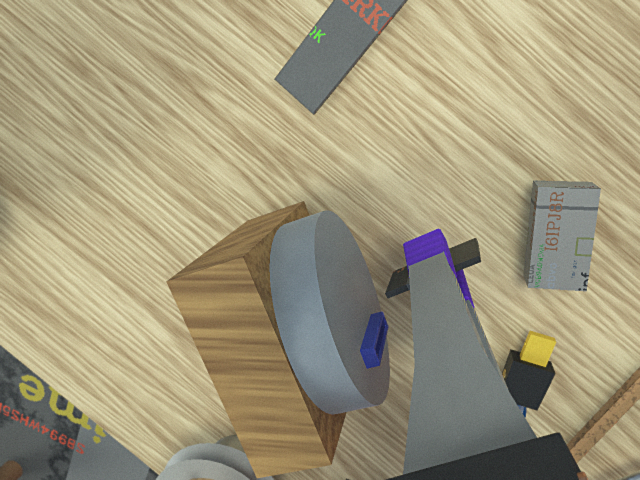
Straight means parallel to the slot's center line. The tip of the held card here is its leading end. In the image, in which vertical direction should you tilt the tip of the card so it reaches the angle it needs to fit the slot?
Up
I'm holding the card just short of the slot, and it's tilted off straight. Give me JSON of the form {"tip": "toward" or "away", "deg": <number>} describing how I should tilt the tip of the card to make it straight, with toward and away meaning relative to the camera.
{"tip": "toward", "deg": 2}
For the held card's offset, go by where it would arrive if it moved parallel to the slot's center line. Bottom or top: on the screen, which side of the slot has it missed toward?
top
